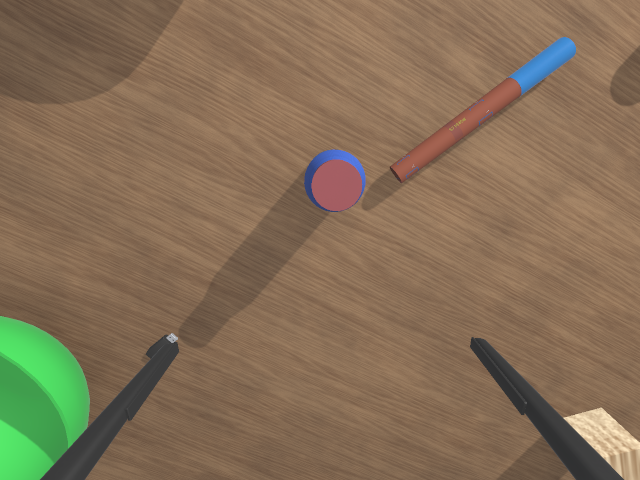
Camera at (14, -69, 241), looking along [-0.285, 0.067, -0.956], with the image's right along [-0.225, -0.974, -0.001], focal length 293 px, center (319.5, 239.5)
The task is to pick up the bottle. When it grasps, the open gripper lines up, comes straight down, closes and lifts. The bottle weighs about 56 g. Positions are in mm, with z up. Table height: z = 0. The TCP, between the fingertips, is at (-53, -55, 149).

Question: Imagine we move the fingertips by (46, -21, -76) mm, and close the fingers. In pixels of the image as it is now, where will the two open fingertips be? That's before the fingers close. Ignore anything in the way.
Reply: (245, 186) and (434, 183)

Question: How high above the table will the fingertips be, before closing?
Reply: 72 mm

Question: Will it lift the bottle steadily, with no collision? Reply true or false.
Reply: true
